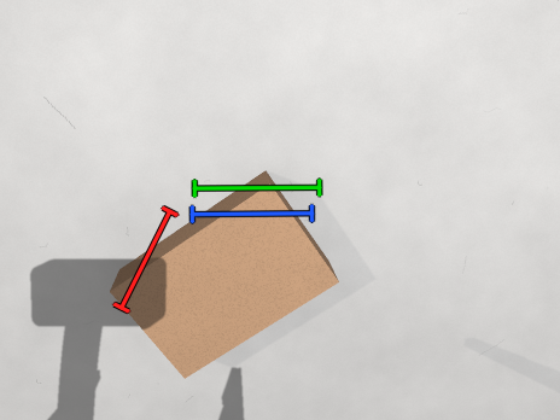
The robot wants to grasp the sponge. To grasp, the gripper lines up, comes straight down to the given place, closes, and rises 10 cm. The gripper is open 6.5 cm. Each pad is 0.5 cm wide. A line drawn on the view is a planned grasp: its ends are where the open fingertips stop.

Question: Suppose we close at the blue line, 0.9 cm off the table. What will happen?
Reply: It slips out as the fingers close.
